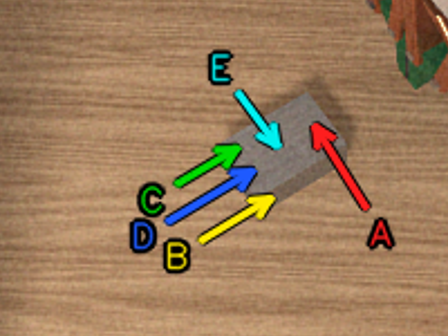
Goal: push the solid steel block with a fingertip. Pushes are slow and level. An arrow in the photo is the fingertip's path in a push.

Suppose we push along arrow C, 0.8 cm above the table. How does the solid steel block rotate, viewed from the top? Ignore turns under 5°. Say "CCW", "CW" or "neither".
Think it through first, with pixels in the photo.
The push goes from (177, 183) to (236, 148).
In the photo, it goes mostly right.
The center of mass is at (283, 153).
The push's line passes above the center of mass.
Pushing right, above the center of mass, turns it clockwise.
Answer: CW
